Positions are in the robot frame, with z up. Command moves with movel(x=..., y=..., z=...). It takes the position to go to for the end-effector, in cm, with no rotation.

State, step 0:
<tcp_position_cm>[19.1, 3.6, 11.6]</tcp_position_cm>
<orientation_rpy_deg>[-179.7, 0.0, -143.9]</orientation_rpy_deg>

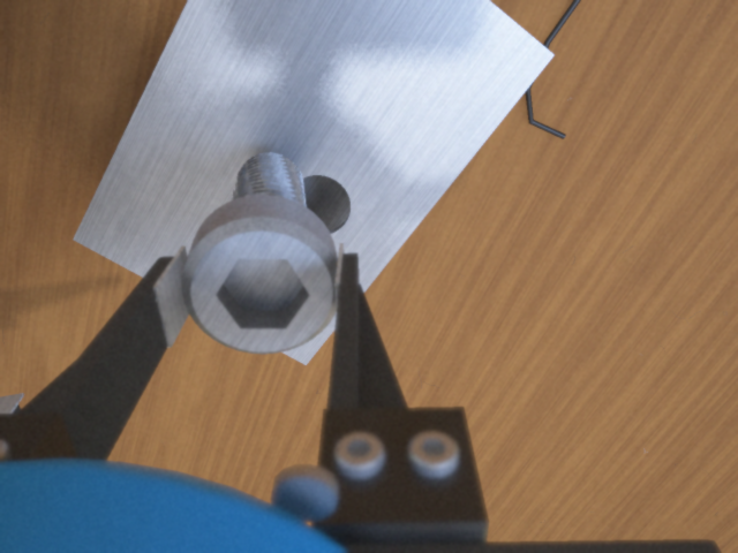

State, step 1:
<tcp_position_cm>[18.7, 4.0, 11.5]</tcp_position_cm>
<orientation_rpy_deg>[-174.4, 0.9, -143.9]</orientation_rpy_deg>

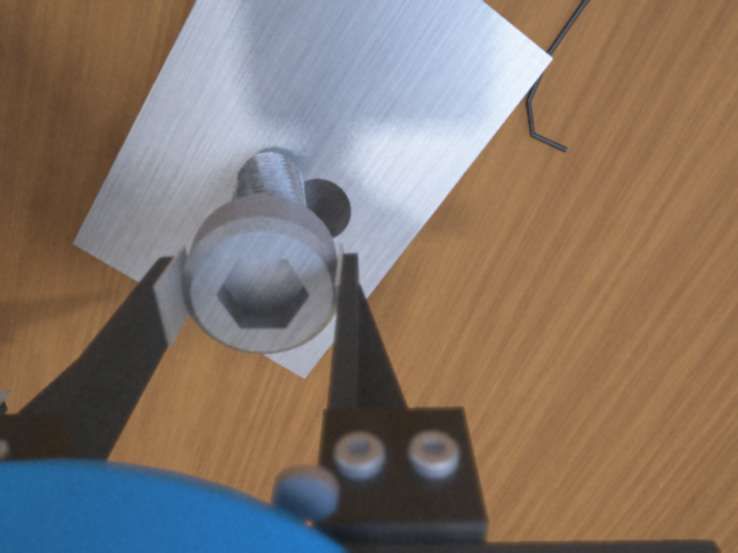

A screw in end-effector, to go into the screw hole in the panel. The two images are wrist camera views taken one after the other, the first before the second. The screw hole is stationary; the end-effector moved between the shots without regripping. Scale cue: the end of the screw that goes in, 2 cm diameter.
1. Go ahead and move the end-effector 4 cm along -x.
movel(x=14.7, y=4.0, z=11.5)
